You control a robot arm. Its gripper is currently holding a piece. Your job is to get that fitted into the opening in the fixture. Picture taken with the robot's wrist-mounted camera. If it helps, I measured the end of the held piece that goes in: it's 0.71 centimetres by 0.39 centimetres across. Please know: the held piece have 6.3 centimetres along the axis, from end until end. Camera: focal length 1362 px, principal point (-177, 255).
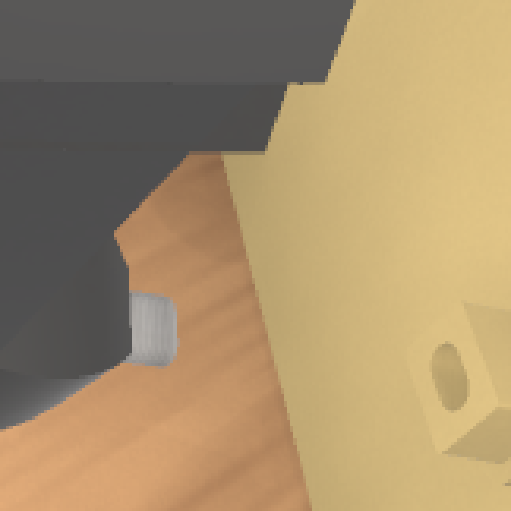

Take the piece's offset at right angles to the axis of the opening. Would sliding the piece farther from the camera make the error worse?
Yes

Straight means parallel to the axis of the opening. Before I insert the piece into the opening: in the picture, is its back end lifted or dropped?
Dropped

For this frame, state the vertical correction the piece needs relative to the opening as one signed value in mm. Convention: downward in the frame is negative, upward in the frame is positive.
+0.6 mm

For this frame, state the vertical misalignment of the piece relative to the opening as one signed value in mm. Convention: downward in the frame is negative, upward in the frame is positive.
-0.6 mm

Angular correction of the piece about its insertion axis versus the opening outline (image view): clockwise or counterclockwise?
counterclockwise

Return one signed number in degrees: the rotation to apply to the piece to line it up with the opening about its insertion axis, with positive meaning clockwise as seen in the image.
-17
